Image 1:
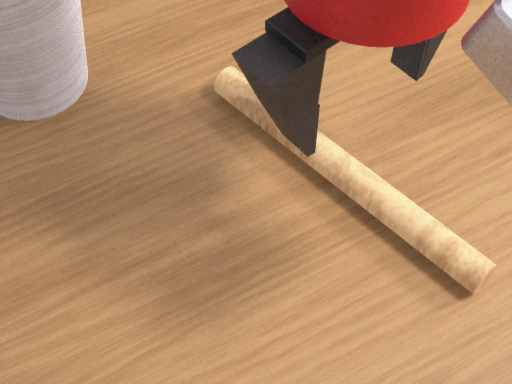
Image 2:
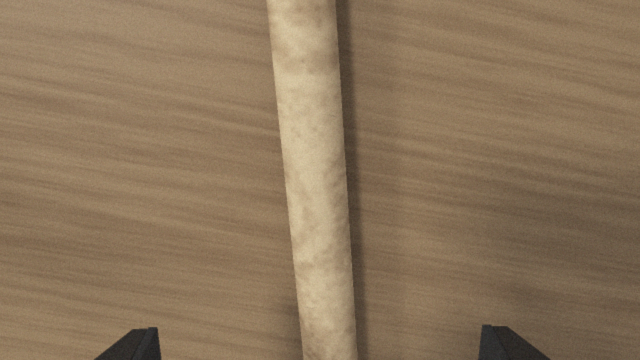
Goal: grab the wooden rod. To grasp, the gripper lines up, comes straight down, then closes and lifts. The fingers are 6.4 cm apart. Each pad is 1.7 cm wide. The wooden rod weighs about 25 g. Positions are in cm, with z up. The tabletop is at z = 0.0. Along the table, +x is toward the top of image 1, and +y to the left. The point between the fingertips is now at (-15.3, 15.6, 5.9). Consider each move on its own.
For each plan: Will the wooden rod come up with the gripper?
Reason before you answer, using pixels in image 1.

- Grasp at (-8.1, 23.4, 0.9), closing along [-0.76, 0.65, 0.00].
Open fingertips: (158, 99) and (235, 36)
Their height above the table: 0.9 cm
Way in: clear.
Between the pads: nothing. They close 0.9 cm to the side of it.
Answer: No

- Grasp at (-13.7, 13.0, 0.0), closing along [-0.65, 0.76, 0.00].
Open fingertips: (346, 186) and (430, 124)
Their height above the table: 0.0 cm
Way in: a finger hits the wooden rod at (338, 157).
Answer: No
